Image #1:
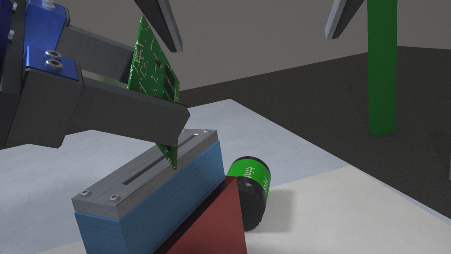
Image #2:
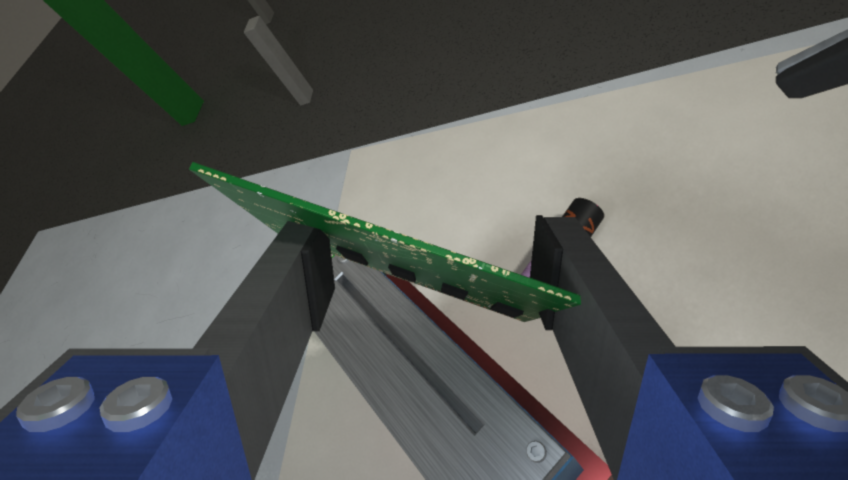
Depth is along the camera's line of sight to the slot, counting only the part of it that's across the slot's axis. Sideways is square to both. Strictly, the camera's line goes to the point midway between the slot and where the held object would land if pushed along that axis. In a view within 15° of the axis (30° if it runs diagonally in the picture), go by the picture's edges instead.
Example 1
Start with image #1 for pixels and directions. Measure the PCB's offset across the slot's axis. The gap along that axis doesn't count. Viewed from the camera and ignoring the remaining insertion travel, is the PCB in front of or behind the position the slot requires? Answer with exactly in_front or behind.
in_front
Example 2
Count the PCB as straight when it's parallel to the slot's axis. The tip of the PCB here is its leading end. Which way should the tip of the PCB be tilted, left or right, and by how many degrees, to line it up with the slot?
Left, 16.2 degrees
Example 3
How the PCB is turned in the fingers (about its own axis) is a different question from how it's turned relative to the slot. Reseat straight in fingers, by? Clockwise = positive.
-19.9°
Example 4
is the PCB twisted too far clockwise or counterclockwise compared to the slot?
counterclockwise
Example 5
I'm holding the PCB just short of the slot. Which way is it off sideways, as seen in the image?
Right.
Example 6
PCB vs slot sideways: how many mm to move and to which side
11.7 mm, left
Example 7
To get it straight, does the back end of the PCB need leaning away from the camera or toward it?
Away from the camera
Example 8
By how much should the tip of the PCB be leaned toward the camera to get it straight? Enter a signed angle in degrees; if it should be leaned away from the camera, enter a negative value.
23.3°
